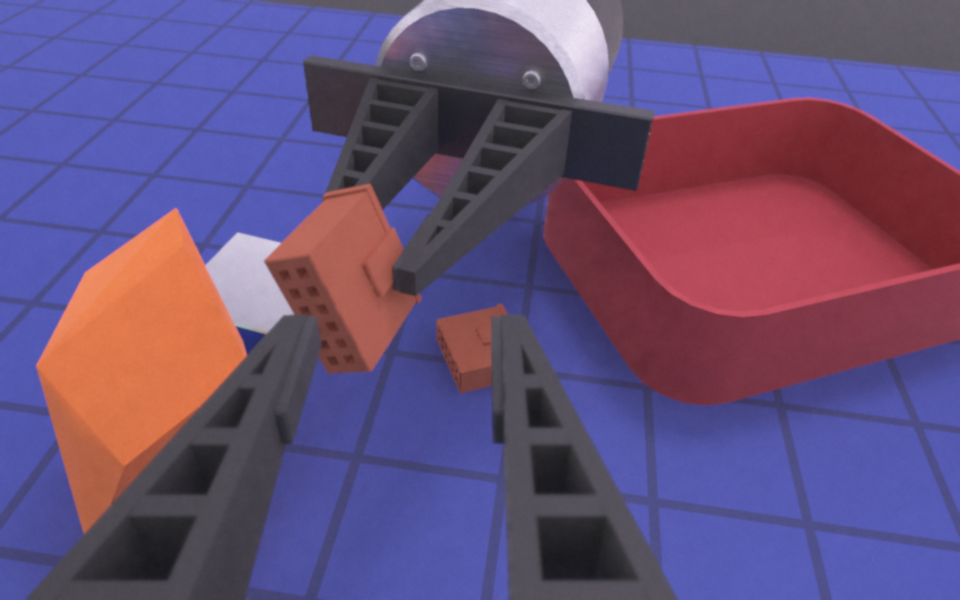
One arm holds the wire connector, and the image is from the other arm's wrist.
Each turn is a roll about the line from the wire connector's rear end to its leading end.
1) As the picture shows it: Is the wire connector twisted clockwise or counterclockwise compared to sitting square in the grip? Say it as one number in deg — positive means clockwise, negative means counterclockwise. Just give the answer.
-22
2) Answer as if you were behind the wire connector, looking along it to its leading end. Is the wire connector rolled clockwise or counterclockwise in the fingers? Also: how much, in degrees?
22° clockwise
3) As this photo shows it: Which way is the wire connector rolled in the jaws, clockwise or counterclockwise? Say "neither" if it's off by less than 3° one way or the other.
counterclockwise
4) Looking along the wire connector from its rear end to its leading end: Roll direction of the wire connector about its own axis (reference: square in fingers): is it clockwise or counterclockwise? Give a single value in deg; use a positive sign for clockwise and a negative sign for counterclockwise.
22
